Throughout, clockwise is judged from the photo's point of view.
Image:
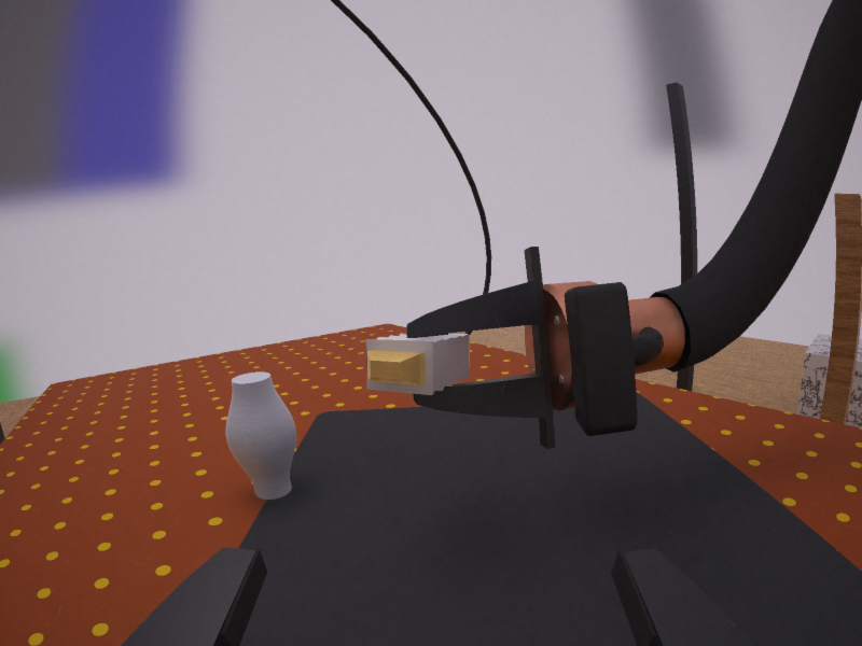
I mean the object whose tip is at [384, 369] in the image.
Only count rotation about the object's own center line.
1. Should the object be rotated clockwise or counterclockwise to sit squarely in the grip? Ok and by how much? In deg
Counterclockwise, 5.6 degrees
